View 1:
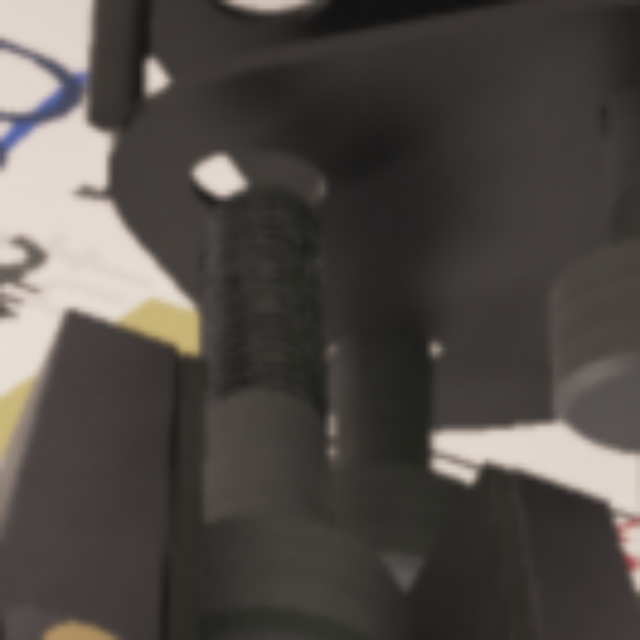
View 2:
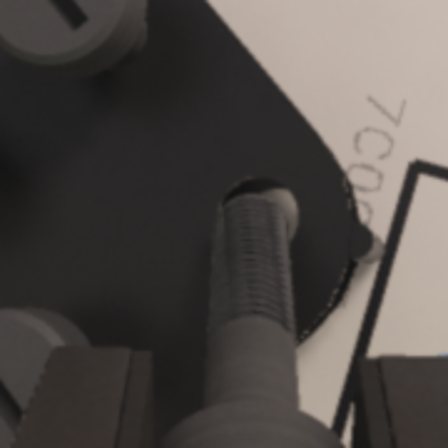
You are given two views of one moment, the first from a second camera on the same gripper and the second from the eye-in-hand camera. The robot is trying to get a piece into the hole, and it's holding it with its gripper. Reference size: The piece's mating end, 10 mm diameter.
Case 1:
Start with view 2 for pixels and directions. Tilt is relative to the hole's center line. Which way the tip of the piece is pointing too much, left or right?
It points too much to the left.

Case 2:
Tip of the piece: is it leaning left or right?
Left.

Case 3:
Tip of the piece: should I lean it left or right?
Right.

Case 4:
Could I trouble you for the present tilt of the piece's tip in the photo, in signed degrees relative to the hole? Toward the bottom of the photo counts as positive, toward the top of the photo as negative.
-31°

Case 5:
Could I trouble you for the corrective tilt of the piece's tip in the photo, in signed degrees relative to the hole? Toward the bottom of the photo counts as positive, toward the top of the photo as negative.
+31°

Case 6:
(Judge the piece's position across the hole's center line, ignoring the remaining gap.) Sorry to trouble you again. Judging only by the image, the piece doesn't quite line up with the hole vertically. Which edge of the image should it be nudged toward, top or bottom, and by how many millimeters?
Top, 1.5 mm
